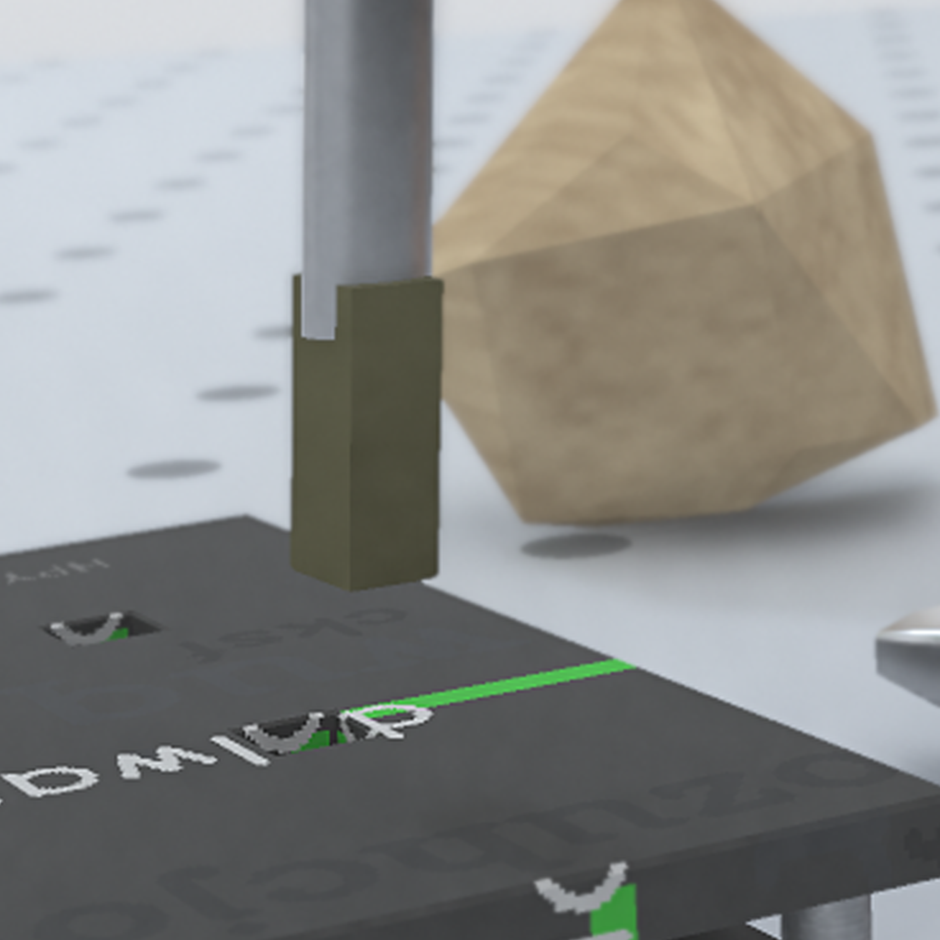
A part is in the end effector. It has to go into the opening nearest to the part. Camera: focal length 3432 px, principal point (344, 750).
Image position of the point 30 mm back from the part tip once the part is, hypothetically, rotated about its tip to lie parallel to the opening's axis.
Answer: (326, 34)

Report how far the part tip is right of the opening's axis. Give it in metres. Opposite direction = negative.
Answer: 0.0040

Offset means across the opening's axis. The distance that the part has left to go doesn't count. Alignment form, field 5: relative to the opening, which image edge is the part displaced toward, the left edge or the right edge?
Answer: Right edge

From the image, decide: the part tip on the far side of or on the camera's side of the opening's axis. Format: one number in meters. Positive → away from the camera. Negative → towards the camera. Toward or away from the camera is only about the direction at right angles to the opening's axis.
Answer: -0.0084

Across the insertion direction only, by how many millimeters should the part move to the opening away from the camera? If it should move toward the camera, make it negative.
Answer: +8.4 mm

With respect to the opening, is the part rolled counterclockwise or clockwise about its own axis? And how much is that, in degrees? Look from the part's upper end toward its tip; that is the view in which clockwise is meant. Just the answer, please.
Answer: counterclockwise, 8 deg

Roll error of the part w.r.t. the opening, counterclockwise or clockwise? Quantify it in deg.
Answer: counterclockwise, 8 deg

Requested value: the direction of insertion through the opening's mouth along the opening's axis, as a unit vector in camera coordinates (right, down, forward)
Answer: [0.07, 0.96, 0.27]

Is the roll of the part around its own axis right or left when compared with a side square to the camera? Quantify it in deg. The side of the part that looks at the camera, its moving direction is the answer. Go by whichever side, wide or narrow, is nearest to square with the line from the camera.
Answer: right, 34 deg

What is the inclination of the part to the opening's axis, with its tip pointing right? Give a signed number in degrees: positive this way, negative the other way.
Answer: -4

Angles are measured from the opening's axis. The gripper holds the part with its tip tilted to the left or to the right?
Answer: The tip is tilted to the left.

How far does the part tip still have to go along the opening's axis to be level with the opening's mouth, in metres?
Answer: 0.0113 m

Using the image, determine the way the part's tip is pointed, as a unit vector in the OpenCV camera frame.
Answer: [-0.01, 0.96, 0.30]

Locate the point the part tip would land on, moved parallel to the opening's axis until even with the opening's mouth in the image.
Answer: (377, 766)

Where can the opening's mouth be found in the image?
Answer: (306, 732)

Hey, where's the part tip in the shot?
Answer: (364, 574)
